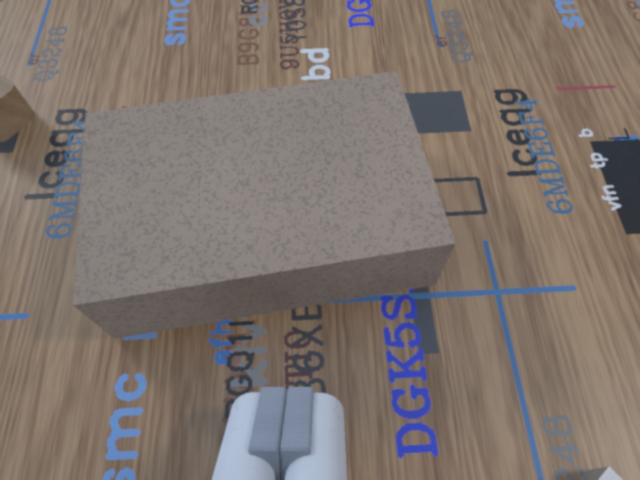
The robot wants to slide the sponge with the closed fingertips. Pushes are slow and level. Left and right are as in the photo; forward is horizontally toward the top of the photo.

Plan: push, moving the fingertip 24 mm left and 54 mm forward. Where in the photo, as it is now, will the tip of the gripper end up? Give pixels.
(215, 227)

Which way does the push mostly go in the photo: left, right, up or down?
up

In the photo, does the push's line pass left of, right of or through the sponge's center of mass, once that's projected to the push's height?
Left of it

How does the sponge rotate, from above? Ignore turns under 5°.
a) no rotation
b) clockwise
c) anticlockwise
b

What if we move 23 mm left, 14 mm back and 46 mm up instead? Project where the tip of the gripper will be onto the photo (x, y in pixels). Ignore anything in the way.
(123, 453)

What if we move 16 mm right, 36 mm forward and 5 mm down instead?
(345, 286)

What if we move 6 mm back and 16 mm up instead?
(281, 429)
